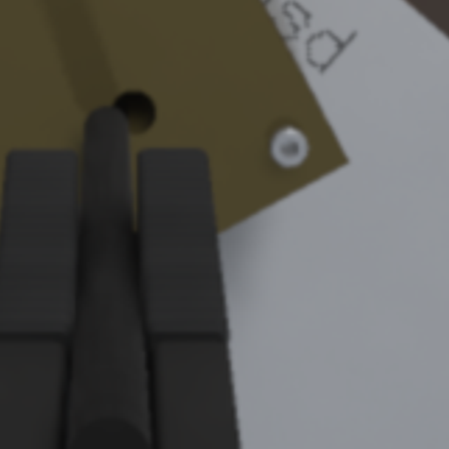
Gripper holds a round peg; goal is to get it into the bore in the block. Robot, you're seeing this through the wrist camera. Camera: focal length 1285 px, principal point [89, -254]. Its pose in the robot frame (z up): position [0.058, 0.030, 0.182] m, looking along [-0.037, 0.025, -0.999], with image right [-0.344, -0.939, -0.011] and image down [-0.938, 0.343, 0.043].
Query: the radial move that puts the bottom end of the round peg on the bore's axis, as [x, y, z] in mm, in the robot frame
[-0.2, -3.4, 0.0]
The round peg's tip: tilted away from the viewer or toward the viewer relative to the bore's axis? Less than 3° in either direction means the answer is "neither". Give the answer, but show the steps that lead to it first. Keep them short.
If it were straight, the round peg would be seen about 19° from end-on
It's seen about 17° from end-on
Its tail end leans 19 - 17 = 2° toward the viewer, so its tip points away from the viewer
So: neither
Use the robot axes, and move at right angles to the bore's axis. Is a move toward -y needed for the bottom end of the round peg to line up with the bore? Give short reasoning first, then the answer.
Move to the right ≈ 3.3 mm, along [-0.31, -0.95, 0.00]
Move away from the viewer ≈ -0.8 mm, along [-0.95, 0.31, 0.00]
y: 3.3 × -0.95 + -0.8 × 0.31 = -3.4 mm
So: Yes
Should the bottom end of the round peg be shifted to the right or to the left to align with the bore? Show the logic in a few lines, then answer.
Tip at [106, 128], bore at [133, 112]
Gap along the axis ≈ 2.8 mm
Pushed straight in, it lands at [106, 120]
Its miss has a component of 27.7 px to the left
Scale that way ≈ 8.33 px/mm
Offset = 27.7 / 8.33 = 3.3 mm
So: Right
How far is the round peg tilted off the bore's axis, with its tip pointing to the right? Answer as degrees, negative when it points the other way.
0
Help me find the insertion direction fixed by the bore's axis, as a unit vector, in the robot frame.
[0.00, 0.00, -1.00]
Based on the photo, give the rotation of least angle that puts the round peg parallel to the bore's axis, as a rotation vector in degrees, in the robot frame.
[-1, -2, 0]
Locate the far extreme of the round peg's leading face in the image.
[107, 151]
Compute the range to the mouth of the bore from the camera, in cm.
16.0 cm
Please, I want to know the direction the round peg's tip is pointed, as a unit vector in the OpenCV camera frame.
[0.01, 0.00, 1.00]
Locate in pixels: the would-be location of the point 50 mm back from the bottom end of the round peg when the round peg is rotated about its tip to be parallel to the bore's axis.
[107, 344]
